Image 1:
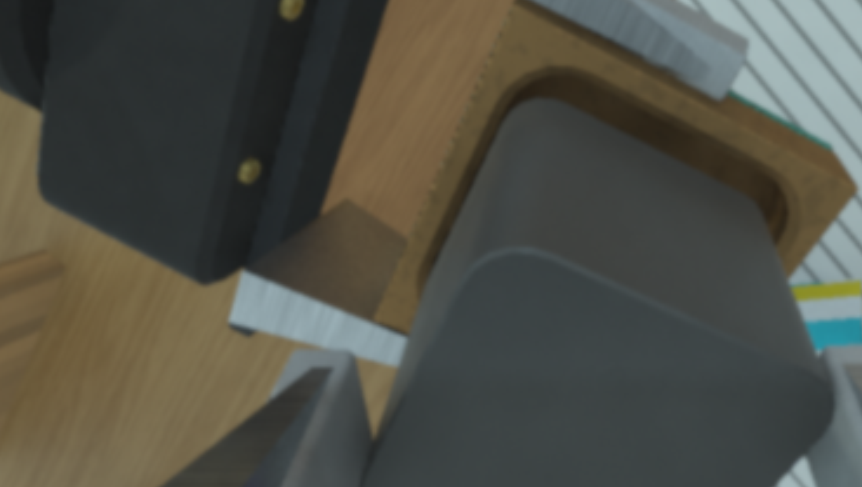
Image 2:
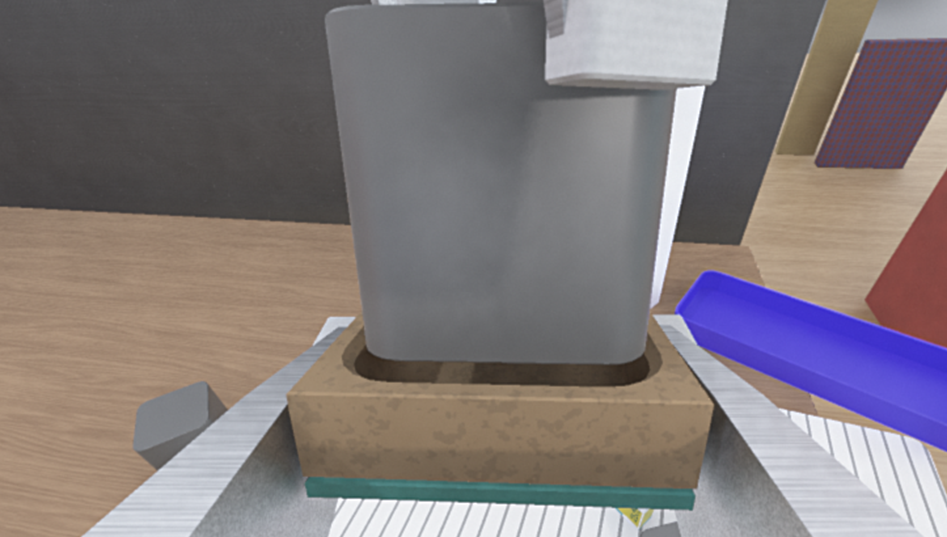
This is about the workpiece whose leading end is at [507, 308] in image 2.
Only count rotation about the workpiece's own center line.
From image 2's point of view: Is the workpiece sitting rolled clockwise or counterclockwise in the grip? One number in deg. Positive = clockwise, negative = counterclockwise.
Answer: 28.4

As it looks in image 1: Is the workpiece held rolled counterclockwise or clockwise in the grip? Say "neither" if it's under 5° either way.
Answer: clockwise

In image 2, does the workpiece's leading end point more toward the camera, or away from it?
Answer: away

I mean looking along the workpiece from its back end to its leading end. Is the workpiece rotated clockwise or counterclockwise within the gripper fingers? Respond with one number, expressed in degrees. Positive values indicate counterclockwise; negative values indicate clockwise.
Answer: -28.4

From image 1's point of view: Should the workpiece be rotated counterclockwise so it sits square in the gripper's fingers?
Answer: yes
